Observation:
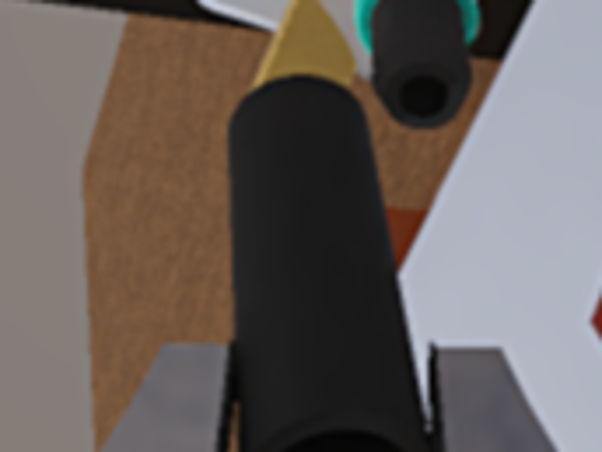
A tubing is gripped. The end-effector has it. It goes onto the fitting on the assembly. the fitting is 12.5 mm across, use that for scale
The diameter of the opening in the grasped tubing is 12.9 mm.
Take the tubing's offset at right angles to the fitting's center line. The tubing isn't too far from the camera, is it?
Yes, it is.
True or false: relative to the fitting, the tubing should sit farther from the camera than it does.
False
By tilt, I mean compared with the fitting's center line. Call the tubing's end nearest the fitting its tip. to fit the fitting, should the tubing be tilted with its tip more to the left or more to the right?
right
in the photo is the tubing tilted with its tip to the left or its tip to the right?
left
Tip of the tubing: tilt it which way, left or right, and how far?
6° to the right
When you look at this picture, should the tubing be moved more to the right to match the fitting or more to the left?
right
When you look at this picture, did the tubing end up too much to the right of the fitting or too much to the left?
left
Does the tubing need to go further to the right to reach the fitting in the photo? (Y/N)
Y
